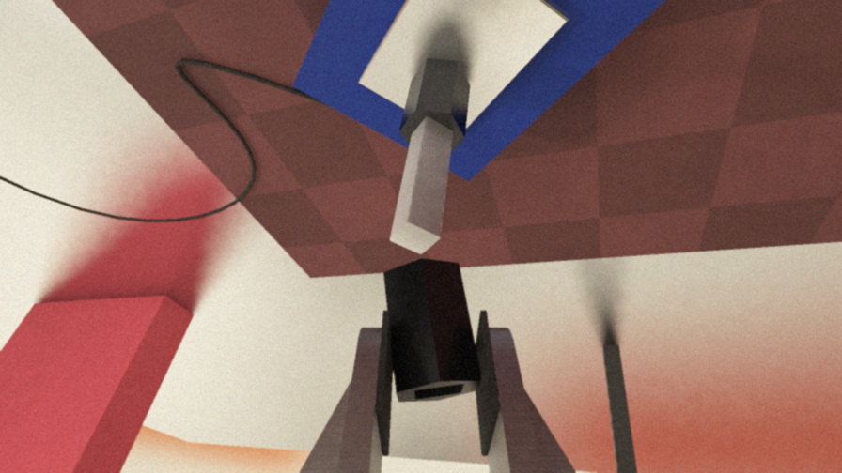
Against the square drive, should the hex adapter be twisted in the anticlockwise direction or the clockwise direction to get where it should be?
clockwise

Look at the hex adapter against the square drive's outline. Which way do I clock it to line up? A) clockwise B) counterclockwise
A

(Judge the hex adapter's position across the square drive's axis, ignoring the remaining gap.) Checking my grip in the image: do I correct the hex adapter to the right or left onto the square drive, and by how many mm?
Left, 3.0 mm

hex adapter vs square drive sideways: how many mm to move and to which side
3.0 mm, left

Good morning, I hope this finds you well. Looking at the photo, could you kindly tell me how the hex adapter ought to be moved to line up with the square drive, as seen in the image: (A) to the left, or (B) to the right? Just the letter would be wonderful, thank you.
A

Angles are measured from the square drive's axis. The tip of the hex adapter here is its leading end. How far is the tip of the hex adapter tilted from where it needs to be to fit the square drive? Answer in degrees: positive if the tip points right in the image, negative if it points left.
-15°

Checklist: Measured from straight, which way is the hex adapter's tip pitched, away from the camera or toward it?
The tip is pitched 5° toward the camera.
